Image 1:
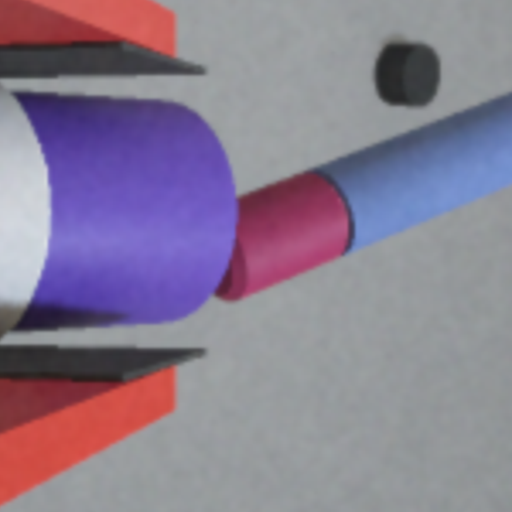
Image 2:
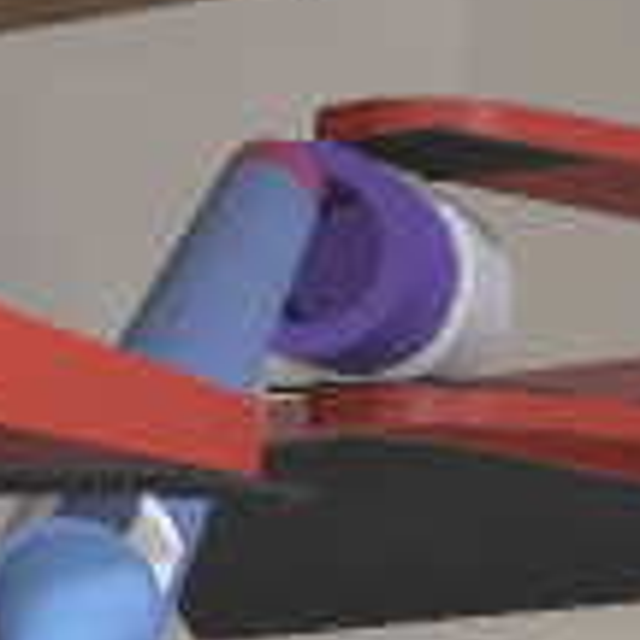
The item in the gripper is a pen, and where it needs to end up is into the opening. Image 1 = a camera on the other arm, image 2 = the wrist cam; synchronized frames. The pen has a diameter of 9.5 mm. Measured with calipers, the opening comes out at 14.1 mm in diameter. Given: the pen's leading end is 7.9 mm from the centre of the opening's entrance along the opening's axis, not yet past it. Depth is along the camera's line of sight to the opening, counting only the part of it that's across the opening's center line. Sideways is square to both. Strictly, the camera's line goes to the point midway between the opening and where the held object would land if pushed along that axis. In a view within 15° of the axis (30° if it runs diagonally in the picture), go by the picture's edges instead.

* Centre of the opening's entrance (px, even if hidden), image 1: [157, 211]
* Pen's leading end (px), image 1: [209, 259]
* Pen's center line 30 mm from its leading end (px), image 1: [432, 169]
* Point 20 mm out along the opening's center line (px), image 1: [301, 211]
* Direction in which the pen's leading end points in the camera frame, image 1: [-0.79, 0.31, -0.53]
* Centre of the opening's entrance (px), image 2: [304, 248]
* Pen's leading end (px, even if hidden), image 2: [271, 187]
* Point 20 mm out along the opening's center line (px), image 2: [246, 219]
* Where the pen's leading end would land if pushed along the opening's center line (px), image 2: [294, 200]
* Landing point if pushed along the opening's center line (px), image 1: [149, 261]

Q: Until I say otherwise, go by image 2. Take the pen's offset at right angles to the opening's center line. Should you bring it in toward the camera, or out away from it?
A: In toward the camera

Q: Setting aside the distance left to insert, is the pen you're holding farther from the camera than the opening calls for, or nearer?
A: Farther

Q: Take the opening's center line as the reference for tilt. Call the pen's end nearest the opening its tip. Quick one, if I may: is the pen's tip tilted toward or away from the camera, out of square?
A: Away

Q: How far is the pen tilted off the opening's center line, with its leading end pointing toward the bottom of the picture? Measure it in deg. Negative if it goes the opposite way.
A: -11

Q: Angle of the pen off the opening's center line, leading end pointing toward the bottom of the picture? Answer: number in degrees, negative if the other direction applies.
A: -11

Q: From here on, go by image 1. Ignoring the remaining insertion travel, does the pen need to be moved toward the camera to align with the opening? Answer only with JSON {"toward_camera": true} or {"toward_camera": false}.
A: {"toward_camera": true}

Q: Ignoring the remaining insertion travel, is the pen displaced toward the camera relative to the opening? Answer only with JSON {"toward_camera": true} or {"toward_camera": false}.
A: {"toward_camera": false}
